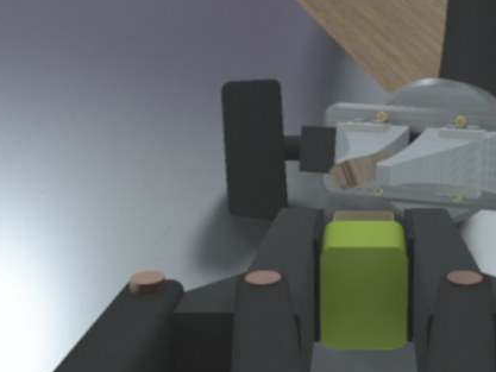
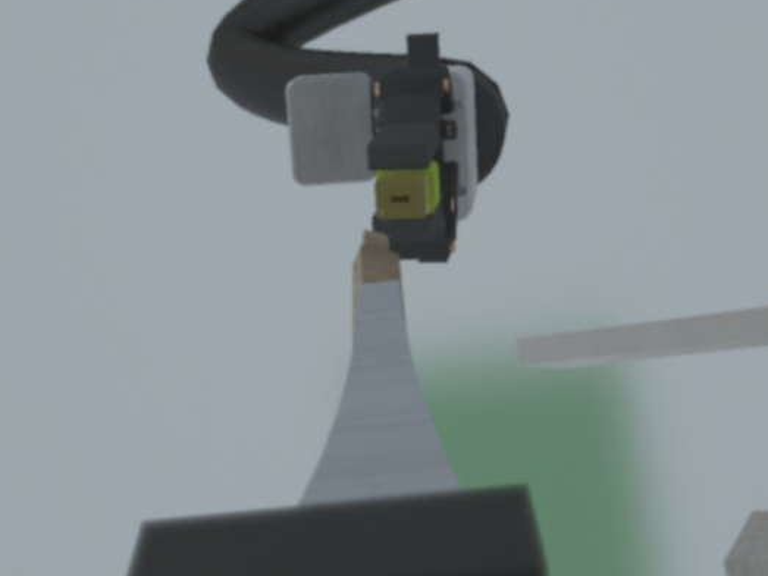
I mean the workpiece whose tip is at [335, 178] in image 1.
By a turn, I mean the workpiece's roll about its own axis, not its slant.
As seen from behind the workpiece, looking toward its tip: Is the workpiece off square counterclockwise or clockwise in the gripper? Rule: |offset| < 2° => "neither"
clockwise
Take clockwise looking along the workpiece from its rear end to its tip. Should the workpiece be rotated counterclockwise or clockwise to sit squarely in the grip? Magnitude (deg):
26° counterclockwise
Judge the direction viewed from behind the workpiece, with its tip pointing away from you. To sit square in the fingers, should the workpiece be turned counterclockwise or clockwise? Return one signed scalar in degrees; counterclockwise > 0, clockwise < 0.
26
